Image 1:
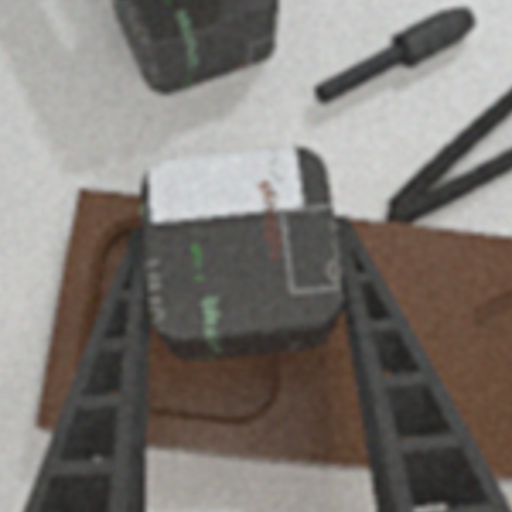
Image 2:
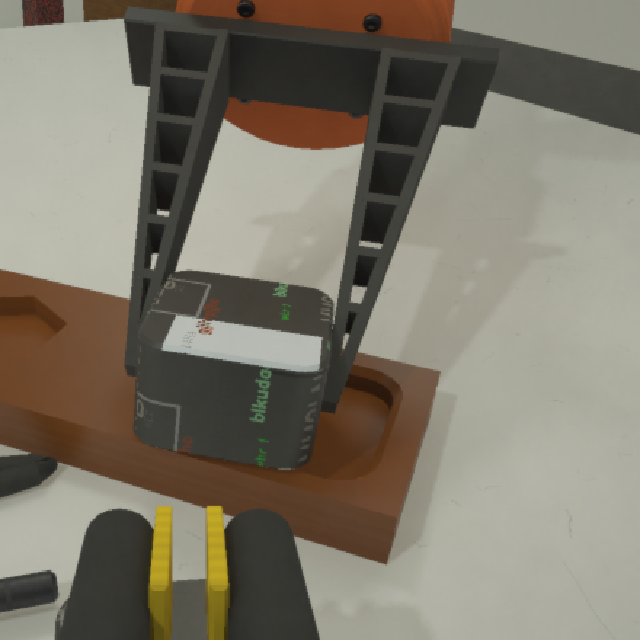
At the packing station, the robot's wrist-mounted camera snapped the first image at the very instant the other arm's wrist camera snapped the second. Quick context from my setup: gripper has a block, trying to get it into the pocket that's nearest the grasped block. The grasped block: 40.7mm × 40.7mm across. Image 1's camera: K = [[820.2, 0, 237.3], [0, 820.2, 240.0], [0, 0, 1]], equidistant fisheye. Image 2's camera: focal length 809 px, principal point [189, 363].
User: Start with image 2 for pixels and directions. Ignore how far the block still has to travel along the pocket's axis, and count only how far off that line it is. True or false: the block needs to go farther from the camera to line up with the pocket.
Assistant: True
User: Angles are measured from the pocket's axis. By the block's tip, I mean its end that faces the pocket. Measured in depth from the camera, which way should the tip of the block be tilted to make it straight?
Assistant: Away from the camera
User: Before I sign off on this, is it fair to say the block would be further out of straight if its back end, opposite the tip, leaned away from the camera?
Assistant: Yes
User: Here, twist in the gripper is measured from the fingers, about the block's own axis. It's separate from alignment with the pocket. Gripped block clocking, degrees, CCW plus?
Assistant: +2°
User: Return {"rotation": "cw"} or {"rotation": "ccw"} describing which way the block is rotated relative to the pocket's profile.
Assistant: {"rotation": "ccw"}
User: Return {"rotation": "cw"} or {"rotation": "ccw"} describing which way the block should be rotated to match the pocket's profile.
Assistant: {"rotation": "cw"}
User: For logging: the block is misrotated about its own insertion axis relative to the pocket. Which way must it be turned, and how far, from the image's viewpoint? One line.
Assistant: clockwise 12 degrees
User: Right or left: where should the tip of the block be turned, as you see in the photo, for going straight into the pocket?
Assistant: right
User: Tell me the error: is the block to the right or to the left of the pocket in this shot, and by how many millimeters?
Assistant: To the left, 15.3 millimeters
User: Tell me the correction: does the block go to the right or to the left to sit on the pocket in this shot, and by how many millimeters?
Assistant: To the right, 15.3 millimeters
